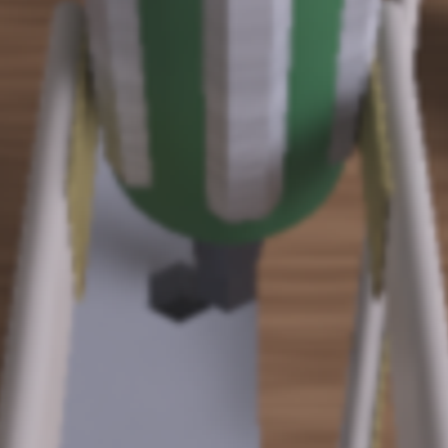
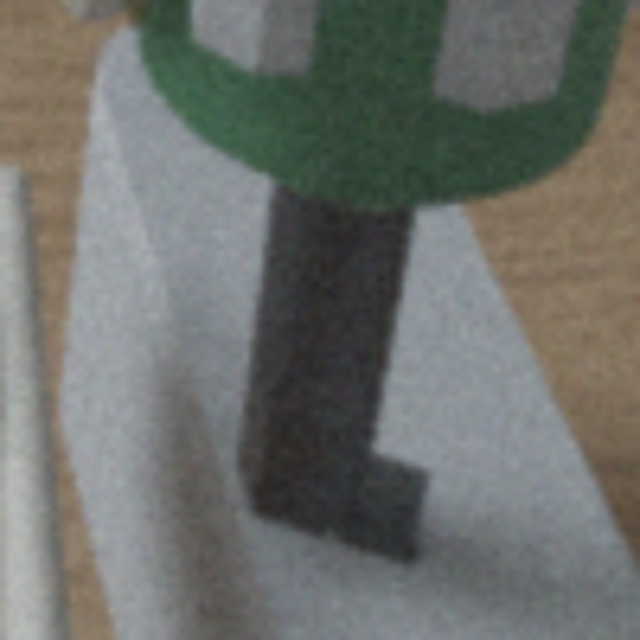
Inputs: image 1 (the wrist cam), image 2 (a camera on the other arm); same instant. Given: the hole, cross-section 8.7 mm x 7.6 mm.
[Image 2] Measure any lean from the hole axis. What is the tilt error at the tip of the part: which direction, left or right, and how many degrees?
Right, 2°

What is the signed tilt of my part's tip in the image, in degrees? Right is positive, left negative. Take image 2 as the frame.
2°

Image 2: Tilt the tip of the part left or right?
Left

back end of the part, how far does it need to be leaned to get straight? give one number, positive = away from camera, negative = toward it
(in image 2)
-2°

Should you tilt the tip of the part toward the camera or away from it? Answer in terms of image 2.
away

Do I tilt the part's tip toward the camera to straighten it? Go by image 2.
No.

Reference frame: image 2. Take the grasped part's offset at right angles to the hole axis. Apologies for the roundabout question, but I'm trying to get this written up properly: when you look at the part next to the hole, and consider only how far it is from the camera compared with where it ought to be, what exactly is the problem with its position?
It's too close to the camera

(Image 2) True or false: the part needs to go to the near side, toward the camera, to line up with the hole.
False

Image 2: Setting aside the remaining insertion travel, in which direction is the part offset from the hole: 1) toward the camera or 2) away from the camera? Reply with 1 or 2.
1

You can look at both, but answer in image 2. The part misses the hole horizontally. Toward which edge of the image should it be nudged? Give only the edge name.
right

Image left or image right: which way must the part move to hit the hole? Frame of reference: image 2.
Image right

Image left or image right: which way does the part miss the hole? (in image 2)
Image left
